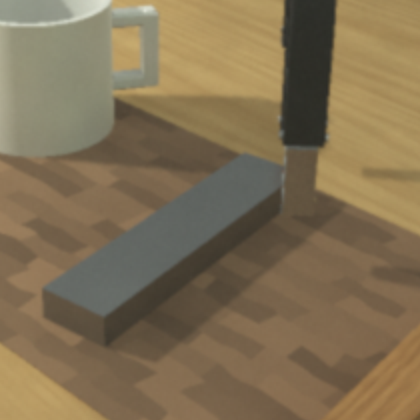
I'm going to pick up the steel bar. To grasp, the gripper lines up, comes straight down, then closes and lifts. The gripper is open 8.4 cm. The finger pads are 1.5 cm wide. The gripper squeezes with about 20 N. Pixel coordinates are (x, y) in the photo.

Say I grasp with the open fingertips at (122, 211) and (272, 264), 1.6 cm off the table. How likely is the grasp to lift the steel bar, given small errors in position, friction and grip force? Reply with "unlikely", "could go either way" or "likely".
could go either way
